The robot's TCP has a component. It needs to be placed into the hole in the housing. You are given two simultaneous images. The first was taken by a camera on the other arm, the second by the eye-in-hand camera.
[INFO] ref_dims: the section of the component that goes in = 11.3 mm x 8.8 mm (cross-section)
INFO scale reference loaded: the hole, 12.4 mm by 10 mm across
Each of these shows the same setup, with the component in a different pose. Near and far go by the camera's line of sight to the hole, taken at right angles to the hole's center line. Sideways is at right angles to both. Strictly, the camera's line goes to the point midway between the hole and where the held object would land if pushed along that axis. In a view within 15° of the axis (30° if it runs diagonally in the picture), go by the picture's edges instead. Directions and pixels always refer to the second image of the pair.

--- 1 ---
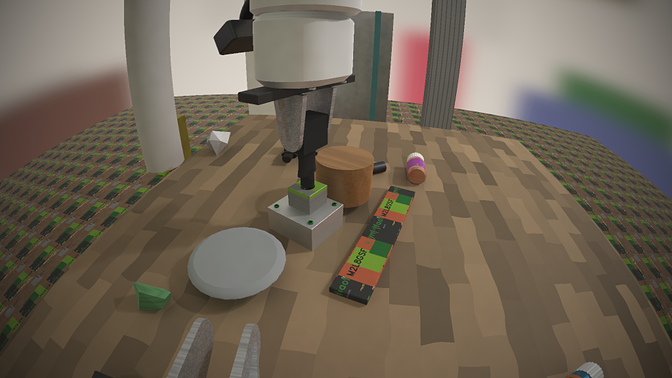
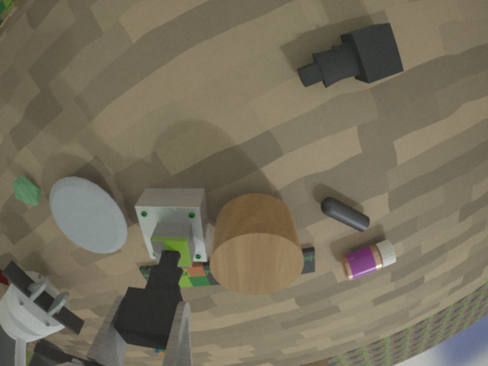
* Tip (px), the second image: (170, 256)
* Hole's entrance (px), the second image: (171, 254)
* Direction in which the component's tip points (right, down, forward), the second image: [0.00, -0.49, 0.87]

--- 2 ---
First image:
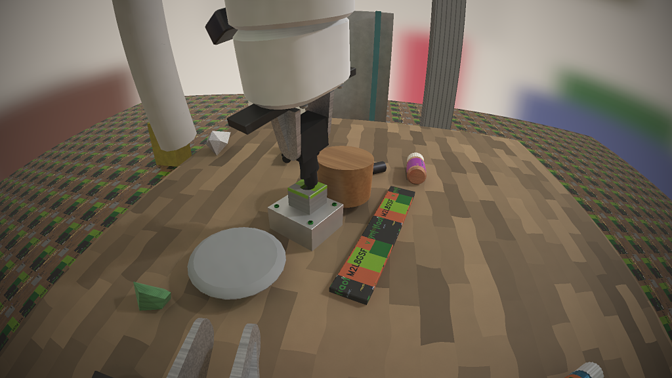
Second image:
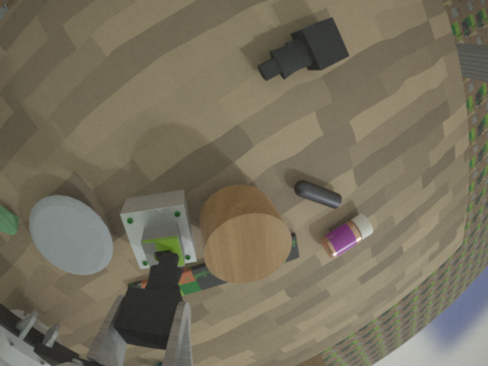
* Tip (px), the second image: (170, 256)
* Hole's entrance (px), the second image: (163, 255)
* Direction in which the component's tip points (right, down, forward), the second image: [0.00, -0.49, 0.87]

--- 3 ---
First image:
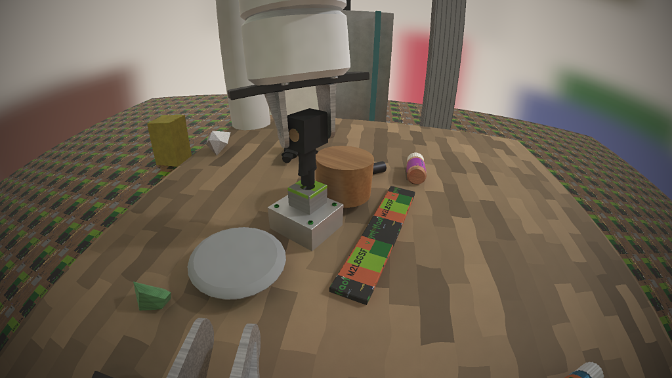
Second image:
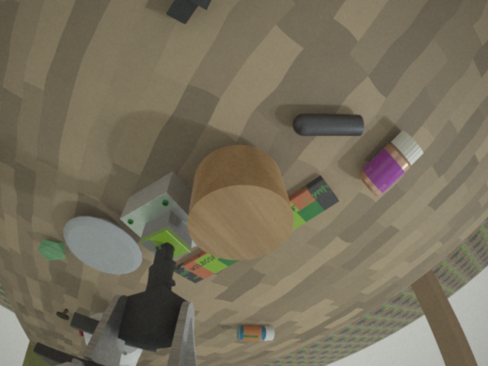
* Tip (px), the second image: (164, 251)
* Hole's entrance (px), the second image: (164, 248)
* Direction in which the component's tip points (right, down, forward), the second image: [-0.06, -0.59, 0.81]

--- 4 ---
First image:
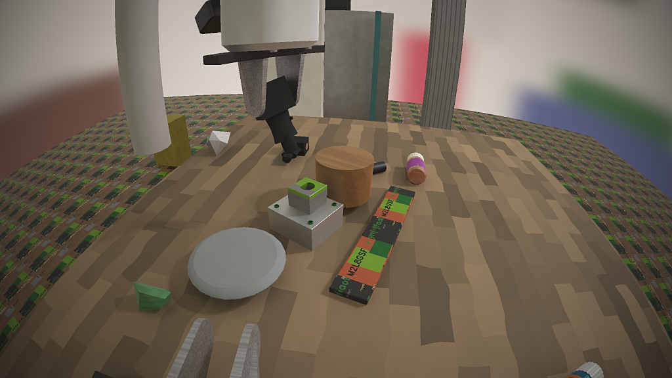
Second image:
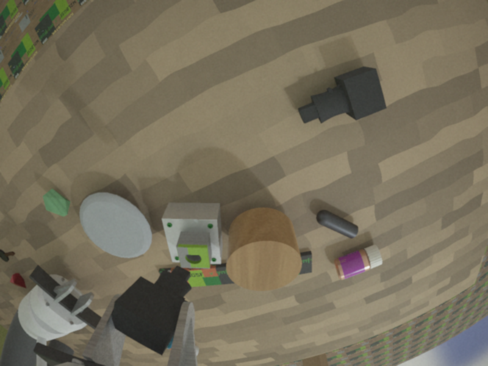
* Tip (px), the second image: (182, 272)
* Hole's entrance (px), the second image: (193, 258)
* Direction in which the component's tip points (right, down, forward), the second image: [0.15, -0.17, 0.97]
